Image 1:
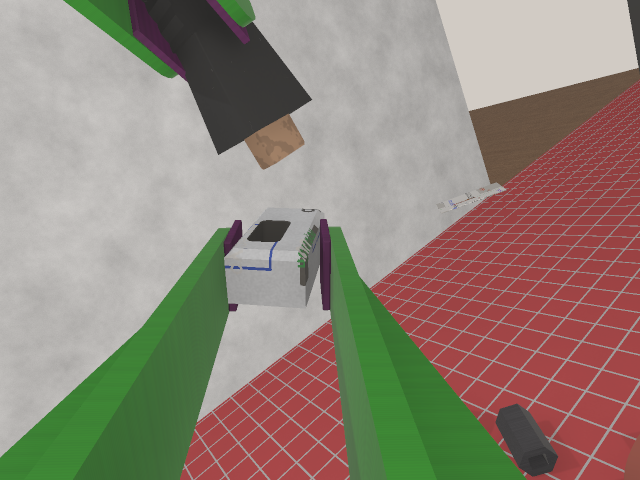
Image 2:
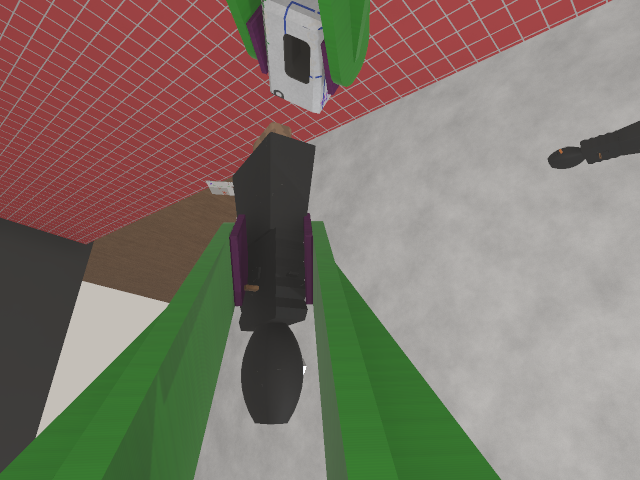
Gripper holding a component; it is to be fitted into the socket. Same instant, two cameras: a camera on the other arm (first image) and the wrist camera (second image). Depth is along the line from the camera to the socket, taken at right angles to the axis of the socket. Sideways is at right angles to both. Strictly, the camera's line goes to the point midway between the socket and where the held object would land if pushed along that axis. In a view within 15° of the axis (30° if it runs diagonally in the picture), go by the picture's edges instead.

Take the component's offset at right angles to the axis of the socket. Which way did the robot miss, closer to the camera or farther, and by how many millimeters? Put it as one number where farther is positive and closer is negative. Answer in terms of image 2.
+19 mm

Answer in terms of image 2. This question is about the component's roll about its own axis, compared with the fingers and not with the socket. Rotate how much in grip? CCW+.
+30°

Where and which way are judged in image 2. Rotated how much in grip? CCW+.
-30°

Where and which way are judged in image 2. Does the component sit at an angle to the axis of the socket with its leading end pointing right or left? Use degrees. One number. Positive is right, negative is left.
-27

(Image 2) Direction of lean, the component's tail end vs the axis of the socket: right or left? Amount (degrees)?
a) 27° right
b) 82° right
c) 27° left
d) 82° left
a

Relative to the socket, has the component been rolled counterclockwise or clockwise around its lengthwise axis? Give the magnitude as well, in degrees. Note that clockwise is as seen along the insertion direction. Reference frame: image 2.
Clockwise, 30°

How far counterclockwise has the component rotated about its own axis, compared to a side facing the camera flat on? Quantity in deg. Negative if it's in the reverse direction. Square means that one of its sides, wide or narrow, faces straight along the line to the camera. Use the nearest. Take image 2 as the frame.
-26

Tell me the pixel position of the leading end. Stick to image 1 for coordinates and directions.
[284, 156]

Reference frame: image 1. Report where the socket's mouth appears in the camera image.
[270, 230]

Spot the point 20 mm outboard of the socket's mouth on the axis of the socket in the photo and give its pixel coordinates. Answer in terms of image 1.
[266, 164]

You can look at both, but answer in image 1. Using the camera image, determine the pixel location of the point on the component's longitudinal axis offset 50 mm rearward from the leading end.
[199, 10]

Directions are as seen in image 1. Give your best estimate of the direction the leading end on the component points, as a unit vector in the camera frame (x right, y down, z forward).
[0.50, 0.83, 0.24]

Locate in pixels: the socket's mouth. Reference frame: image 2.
[296, 60]

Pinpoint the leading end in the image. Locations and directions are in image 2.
[271, 136]

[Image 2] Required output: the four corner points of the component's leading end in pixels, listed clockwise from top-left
[272, 121], [291, 127], [271, 149], [252, 144]

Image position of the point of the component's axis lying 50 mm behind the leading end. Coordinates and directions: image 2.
[271, 266]

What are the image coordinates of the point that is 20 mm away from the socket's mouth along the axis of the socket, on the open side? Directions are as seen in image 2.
[267, 103]

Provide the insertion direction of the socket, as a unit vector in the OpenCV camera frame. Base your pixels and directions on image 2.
[0.47, -0.82, 0.32]

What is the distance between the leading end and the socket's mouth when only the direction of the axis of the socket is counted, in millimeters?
18 mm

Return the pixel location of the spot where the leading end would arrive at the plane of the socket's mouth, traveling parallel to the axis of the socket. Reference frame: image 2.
[295, 100]

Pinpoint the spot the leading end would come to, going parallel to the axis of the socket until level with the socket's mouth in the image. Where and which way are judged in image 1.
[286, 210]

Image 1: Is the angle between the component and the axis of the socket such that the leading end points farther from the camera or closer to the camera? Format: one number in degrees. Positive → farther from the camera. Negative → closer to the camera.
-7

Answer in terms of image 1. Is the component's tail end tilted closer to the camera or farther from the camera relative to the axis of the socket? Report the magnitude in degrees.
Farther, 7°
